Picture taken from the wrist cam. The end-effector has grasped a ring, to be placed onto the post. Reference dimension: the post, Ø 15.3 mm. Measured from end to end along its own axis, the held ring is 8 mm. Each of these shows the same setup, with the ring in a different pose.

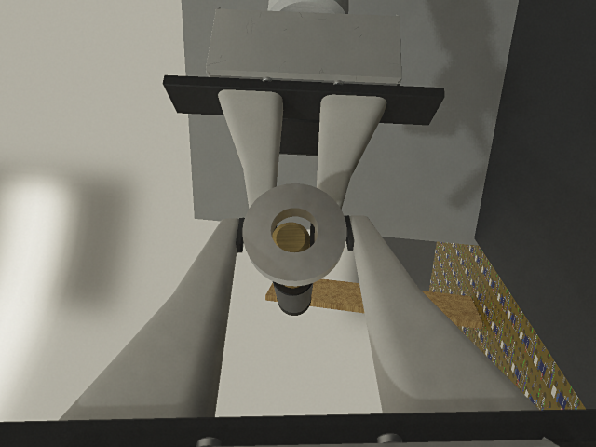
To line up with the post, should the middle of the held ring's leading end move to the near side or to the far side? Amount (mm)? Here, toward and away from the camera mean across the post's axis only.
far side, 2.4 mm
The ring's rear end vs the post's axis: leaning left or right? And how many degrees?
0°
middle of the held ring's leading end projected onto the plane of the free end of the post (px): (295, 244)

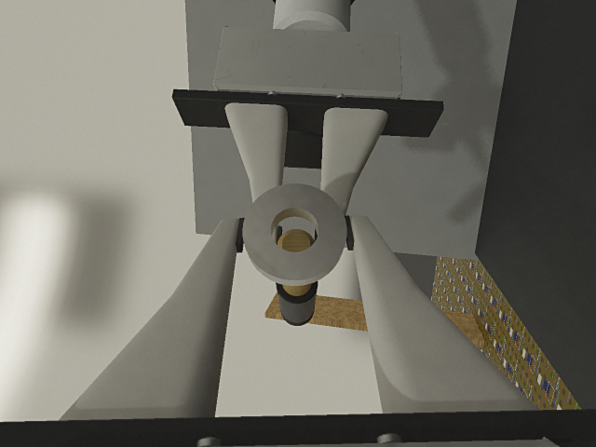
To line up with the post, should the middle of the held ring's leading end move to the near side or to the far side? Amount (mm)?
far side, 2.0 mm
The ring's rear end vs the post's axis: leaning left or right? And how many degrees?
0°
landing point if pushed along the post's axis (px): (295, 249)

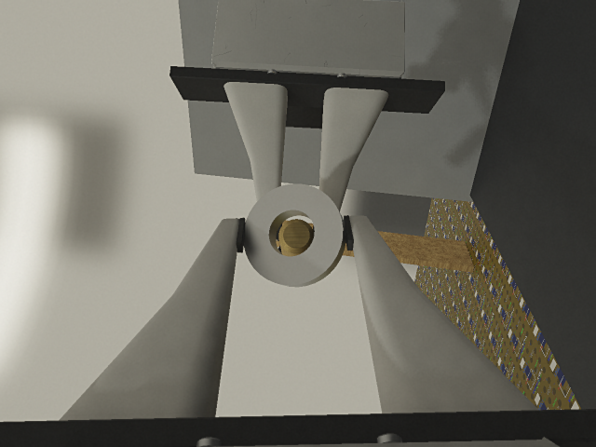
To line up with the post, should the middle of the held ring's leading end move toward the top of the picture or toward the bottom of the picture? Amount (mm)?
up, 5.5 mm
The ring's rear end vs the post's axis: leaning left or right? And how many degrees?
left, 15°
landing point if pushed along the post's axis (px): (297, 247)

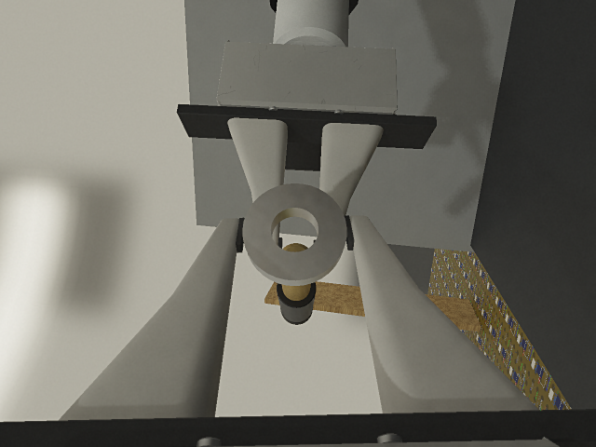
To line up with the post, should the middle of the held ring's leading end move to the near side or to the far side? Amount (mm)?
near side, 0.1 mm
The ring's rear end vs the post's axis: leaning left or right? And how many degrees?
0°
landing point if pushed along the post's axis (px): (295, 258)

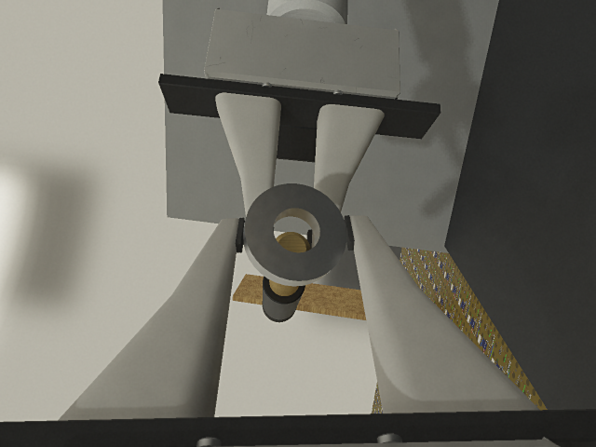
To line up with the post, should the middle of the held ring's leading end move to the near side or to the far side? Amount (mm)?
near side, 1.6 mm
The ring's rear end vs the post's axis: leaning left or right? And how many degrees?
right, 7°
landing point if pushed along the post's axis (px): (291, 244)

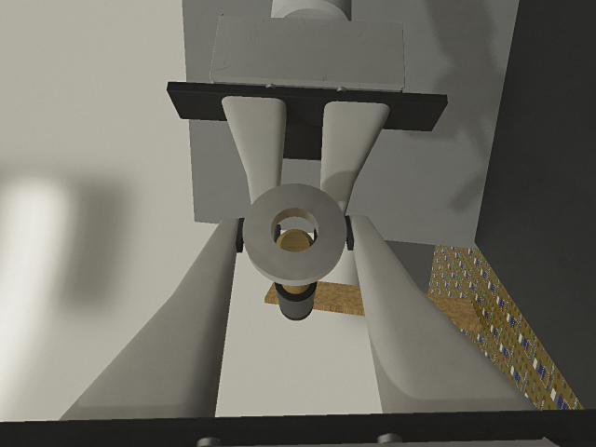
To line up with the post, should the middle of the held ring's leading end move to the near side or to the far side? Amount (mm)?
0.0 mm
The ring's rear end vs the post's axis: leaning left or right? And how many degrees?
0°
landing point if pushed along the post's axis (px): (295, 245)
